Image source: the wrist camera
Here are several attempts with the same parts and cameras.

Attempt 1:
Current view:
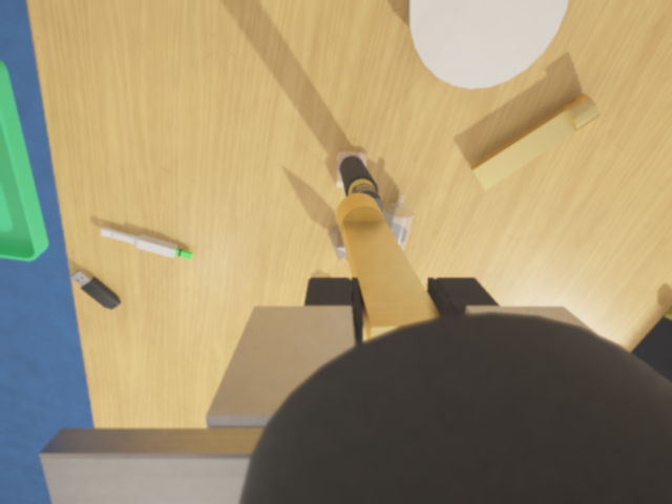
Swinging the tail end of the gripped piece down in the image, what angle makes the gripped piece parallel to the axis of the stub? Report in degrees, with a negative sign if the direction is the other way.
-8

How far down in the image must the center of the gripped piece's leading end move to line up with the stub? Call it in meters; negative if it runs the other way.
-0.0004
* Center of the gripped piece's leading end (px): (357, 213)
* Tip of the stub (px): (367, 205)
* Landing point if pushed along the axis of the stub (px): (355, 206)
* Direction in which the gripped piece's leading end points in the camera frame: [-0.12, -0.47, 0.87]

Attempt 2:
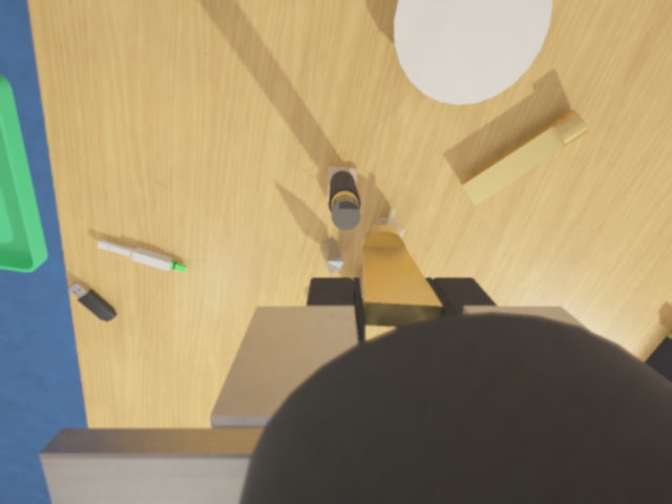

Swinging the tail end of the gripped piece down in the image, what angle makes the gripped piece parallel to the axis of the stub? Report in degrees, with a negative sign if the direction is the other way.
4

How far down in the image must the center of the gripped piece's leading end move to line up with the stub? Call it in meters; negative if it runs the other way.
-0.0111
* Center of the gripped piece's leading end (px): (381, 245)
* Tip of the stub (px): (345, 215)
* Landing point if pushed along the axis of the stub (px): (379, 238)
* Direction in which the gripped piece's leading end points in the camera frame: [0.04, -0.24, 0.97]

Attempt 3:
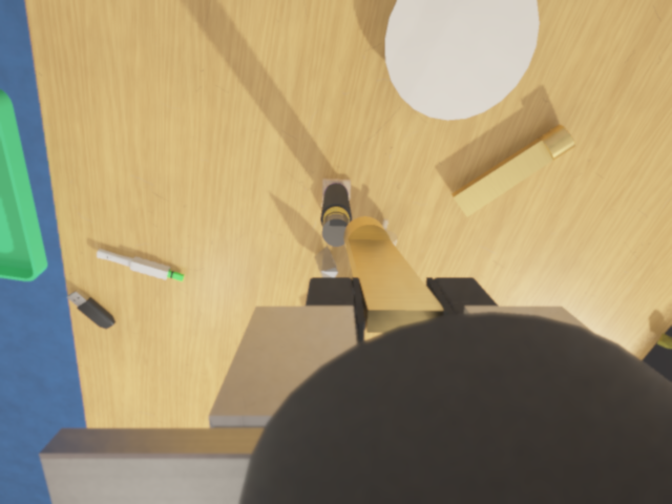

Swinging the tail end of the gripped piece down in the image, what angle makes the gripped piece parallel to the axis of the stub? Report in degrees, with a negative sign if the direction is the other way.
0

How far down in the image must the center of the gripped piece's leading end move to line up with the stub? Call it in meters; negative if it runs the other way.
0.0022
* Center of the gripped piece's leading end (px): (364, 236)
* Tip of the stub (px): (336, 232)
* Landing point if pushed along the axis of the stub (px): (362, 228)
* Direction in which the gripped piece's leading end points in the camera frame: [-0.07, -0.30, 0.95]
